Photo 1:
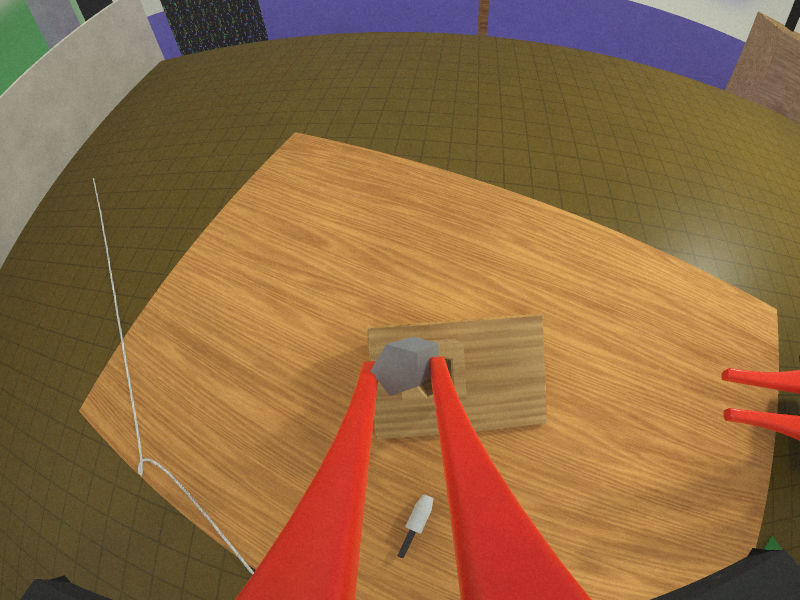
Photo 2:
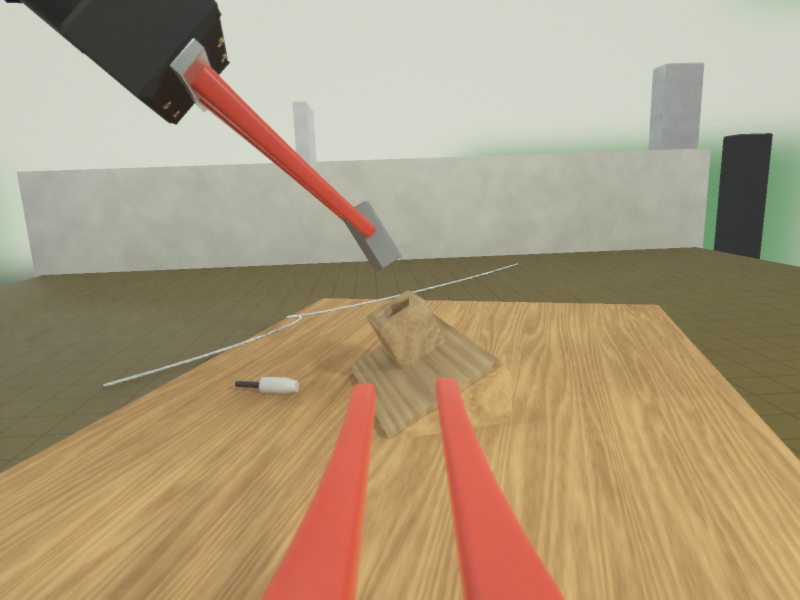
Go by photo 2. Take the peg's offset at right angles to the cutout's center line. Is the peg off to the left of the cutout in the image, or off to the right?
It's off to the right.
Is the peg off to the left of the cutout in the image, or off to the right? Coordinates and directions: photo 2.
It's off to the right.
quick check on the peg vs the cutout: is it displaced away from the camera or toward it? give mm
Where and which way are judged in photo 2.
away from the camera, 7.4 mm
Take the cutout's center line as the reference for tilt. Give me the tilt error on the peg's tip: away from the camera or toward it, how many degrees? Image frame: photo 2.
Toward the camera, 15°
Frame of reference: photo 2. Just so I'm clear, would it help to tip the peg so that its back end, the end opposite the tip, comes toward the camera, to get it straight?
Yes
